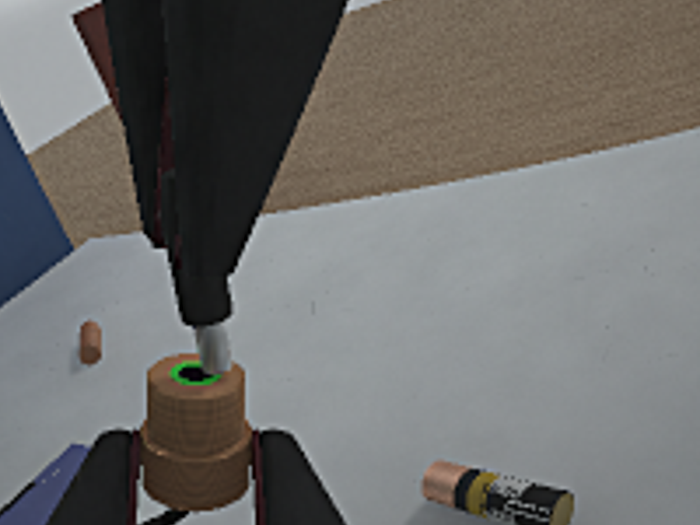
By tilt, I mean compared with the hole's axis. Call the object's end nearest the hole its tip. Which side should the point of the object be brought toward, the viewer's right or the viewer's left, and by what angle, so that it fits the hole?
The viewer's left, 10°
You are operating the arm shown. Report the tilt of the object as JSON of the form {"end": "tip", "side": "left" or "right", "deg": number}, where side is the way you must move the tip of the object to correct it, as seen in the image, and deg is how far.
{"end": "tip", "side": "left", "deg": 10}
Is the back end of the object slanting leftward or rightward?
It slants leftward.
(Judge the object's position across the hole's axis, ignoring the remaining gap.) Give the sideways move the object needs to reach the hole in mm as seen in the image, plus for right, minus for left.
-4 mm
